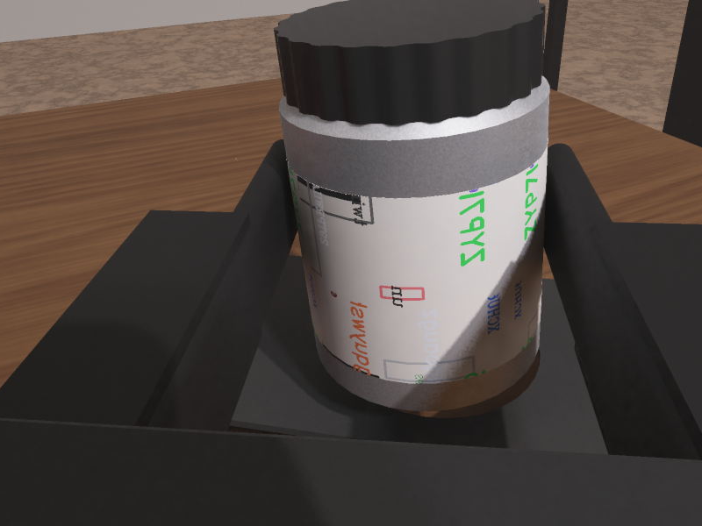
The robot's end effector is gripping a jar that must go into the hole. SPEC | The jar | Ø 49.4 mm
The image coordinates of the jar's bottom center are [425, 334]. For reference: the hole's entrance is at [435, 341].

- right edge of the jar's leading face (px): [529, 335]
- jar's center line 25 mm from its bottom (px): [420, 239]
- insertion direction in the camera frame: [0.02, 0.90, 0.43]
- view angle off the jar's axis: 51°
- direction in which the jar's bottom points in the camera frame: [0.10, 0.89, 0.44]
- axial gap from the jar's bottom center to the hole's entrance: 12.6 mm
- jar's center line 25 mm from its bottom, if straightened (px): [428, 239]
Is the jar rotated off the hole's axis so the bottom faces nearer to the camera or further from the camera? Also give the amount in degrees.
1° further
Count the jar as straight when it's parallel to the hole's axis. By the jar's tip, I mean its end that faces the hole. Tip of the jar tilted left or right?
Right
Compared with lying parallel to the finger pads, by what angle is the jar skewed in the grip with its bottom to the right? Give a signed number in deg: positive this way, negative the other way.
+4
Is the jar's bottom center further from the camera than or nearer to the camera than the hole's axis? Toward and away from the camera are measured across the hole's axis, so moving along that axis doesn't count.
nearer
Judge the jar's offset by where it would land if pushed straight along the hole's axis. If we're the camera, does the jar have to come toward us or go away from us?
away from us
